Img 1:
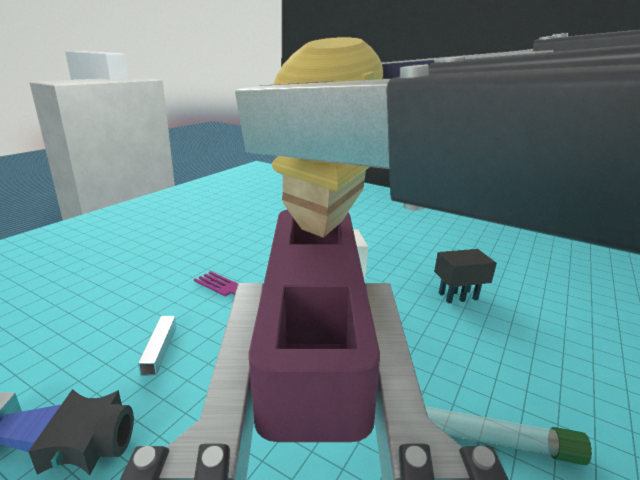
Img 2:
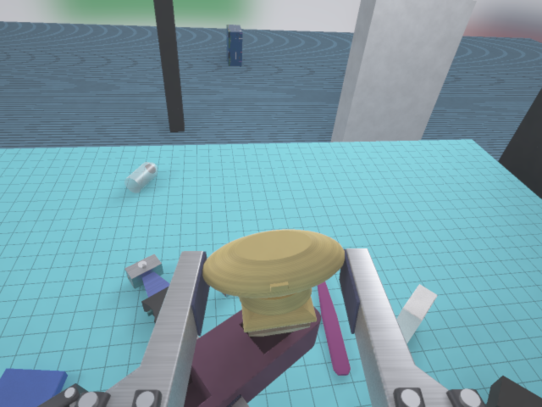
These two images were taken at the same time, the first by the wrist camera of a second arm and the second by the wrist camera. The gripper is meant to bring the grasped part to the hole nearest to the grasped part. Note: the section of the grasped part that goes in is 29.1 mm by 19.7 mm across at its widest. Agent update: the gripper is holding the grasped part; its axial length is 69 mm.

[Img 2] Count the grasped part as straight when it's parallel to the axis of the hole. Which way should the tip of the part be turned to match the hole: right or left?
Left

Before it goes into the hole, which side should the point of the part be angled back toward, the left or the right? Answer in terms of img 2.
It should be angled back toward the left.

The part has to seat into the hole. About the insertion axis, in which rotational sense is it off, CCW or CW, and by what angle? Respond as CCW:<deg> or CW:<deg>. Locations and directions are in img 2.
CW:32.0

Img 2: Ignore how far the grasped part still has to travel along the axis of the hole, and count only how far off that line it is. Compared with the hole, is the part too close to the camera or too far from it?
Too close

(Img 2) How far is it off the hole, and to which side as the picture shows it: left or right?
1.8 mm to the right

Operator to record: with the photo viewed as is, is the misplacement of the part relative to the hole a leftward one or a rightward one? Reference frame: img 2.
Rightward

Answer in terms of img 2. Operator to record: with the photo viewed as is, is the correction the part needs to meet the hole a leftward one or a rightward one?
Leftward

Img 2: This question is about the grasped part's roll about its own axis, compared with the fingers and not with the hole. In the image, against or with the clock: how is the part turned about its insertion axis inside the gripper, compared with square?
against the clock

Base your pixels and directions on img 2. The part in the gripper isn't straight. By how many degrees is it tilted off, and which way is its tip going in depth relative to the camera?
8.4°, tip away from the camera

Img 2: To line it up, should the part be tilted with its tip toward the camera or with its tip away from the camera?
Tilt it 8.4° with its tip toward the camera.

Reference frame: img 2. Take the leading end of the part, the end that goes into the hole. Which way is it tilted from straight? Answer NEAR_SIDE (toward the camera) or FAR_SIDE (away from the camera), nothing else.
FAR_SIDE
